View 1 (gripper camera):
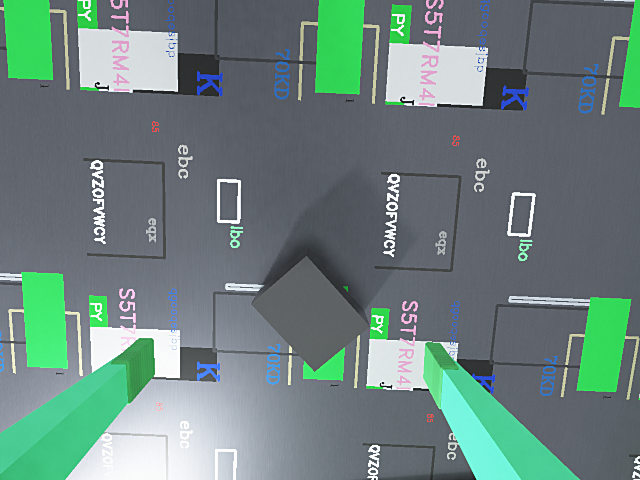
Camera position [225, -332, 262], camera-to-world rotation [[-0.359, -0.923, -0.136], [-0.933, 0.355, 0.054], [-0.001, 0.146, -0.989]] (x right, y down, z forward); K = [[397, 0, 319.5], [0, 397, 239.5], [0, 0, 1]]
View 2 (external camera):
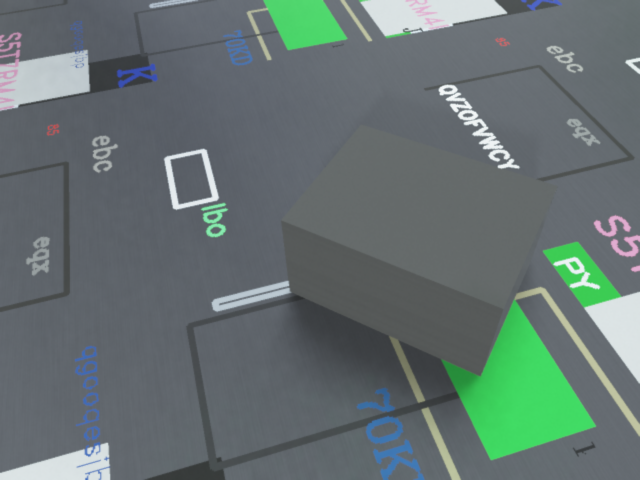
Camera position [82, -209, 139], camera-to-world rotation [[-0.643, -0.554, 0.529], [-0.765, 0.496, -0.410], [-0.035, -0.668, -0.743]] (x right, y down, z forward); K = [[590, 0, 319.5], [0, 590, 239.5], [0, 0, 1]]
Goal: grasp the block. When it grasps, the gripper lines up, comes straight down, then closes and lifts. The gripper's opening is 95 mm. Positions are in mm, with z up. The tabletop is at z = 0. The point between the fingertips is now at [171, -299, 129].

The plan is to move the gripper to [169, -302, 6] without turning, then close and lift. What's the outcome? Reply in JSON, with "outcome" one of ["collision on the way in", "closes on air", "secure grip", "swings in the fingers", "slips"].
{"outcome": "slips"}

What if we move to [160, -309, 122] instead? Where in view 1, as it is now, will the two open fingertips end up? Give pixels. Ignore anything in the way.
[198, 363] and [452, 367]

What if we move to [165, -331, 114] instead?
[251, 325] and [496, 329]

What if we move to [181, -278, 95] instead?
[133, 318] and [349, 322]

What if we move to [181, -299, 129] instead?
[142, 329] and [413, 333]
